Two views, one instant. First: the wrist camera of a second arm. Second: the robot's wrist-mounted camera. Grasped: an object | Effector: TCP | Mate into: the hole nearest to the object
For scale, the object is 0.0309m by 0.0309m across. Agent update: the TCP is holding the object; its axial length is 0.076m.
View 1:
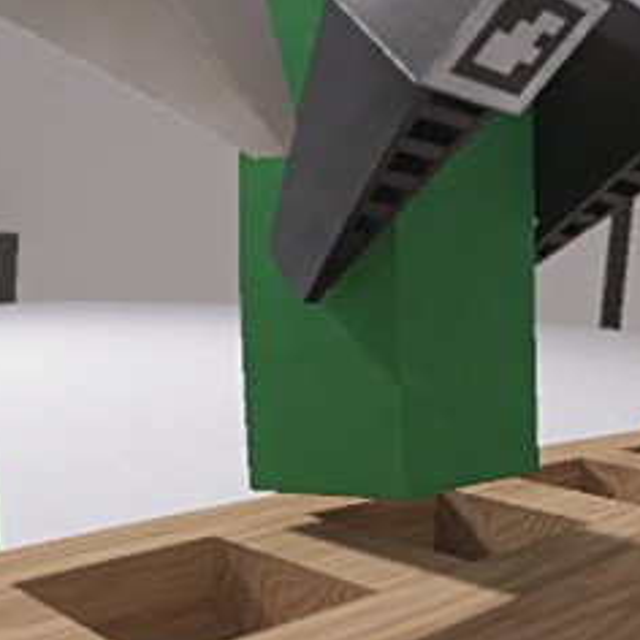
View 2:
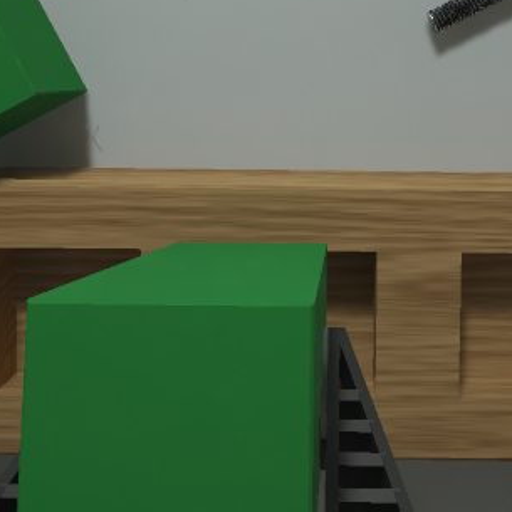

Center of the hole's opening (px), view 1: [452, 518]
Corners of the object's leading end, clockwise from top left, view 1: [253, 491], [388, 466], [536, 472], [405, 501]
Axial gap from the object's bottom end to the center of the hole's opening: 7 mm
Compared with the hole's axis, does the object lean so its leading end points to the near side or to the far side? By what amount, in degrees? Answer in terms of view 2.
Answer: Far side, 8 deg
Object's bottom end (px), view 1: [395, 481]
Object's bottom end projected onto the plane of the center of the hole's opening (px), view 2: [254, 308]
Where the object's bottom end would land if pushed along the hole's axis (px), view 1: [393, 524]
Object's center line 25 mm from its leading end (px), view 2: [233, 345]
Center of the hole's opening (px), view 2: [300, 325]
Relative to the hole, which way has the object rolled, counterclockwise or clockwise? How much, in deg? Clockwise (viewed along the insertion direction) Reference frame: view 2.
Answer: 0 deg
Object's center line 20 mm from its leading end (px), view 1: [389, 345]
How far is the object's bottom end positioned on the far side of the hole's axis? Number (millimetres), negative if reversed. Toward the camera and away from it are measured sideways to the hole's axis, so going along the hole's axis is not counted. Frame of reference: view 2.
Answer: -1
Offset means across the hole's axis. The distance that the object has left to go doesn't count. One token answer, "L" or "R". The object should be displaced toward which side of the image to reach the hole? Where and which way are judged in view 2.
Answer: R
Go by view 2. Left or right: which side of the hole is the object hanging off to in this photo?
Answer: left
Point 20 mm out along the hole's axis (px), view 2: [294, 360]
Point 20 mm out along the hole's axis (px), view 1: [461, 390]
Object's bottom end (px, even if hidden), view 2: [250, 318]
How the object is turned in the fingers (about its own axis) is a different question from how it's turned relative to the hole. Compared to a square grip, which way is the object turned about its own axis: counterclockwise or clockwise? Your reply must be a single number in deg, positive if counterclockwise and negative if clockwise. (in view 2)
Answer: 0
